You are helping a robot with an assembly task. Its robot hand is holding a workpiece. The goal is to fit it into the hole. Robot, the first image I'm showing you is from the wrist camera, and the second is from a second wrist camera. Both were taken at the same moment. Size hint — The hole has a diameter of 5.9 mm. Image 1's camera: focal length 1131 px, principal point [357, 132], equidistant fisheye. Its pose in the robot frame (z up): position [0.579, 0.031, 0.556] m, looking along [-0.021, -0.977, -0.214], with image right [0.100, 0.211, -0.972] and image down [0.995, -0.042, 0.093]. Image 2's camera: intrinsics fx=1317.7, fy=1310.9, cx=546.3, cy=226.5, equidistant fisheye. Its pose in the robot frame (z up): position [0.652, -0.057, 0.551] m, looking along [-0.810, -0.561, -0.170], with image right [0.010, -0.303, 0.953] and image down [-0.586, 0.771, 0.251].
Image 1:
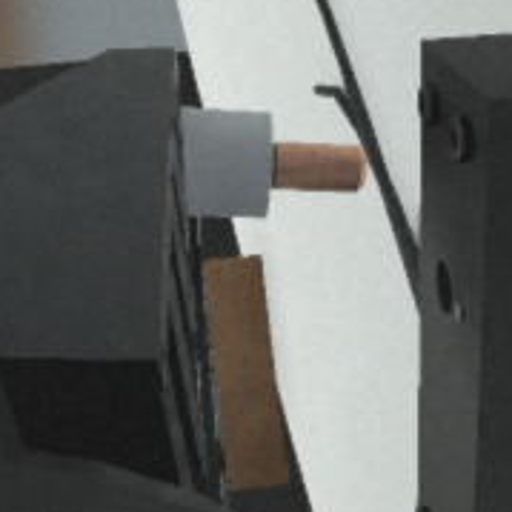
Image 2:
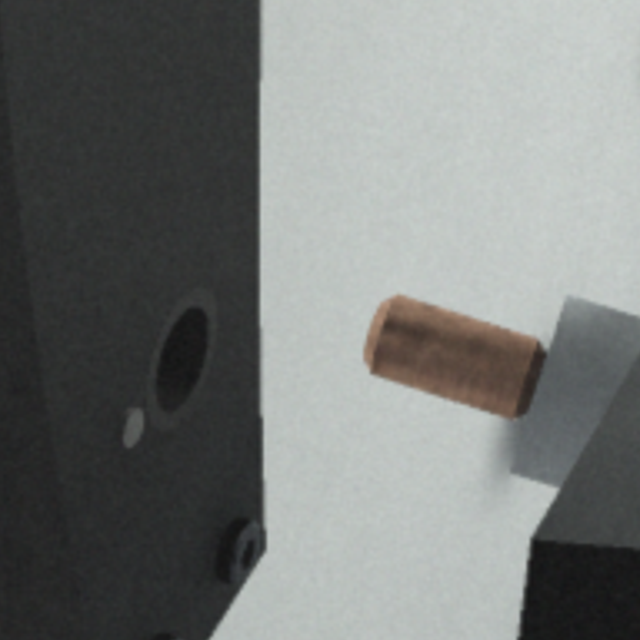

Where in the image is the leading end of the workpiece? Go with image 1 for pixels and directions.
[363, 169]

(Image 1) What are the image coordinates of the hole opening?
[444, 287]

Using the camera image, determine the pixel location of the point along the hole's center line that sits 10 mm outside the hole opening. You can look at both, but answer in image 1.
[351, 299]

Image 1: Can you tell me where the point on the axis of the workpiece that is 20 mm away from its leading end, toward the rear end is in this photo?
[187, 161]

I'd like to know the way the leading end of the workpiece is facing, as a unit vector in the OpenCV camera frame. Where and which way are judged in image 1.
[0.98, 0.05, 0.17]

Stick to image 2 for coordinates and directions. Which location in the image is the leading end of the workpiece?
[372, 330]

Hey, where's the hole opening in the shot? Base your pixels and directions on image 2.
[182, 359]

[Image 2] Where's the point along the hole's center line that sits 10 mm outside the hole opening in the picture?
[357, 414]

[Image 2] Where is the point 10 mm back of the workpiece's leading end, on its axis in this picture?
[522, 378]

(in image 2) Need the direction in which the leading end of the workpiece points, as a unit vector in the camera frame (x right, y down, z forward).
[-0.95, -0.30, 0.03]

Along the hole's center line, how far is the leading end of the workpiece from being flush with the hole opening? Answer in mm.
5 mm

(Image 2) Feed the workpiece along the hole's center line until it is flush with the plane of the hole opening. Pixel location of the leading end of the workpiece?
[305, 310]

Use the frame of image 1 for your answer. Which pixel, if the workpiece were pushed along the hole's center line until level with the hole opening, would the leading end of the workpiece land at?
[403, 165]

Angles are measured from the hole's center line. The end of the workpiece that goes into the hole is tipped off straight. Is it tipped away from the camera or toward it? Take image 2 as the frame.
toward

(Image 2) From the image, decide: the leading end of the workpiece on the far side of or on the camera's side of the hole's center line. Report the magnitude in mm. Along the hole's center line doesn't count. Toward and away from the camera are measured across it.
Far side, 17 mm

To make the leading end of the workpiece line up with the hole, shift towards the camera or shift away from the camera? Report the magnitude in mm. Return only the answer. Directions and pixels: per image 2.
Towards, 17 mm

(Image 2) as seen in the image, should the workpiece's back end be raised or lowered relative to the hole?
it should be raised.
